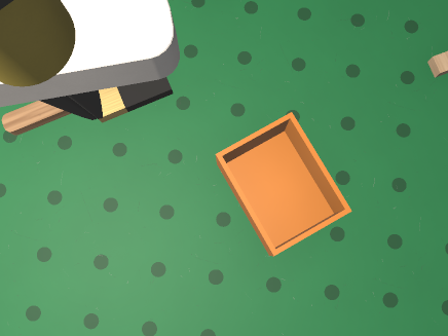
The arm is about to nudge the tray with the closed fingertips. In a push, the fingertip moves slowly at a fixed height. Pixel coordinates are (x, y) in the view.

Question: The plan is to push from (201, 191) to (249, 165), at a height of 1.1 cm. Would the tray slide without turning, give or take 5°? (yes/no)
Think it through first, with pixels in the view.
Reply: In the view, it goes mostly right.
The center of mass is at (279, 187).
The push's line passes above the center of mass.
Pushing right, above the center of mass, turns it clockwise.
Answer: no
